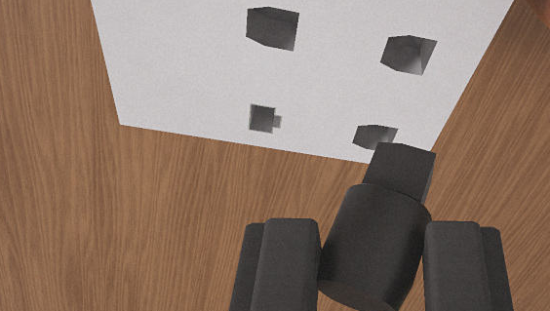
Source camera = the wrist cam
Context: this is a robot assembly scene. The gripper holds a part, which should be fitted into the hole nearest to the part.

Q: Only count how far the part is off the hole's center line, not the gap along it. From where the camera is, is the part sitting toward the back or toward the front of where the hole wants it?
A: front

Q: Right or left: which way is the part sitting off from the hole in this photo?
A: left

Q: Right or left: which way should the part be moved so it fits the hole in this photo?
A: right

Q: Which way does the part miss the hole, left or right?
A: left

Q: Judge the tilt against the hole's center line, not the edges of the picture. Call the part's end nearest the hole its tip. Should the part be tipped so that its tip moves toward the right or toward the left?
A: Its tip should move toward the left.

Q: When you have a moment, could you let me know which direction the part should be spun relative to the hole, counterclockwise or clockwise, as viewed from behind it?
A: Clockwise

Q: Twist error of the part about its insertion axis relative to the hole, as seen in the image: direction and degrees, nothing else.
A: counterclockwise 13°

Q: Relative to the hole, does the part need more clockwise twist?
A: Yes.

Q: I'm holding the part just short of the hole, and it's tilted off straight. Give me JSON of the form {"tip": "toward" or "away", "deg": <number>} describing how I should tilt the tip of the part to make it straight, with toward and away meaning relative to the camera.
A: {"tip": "away", "deg": 4}
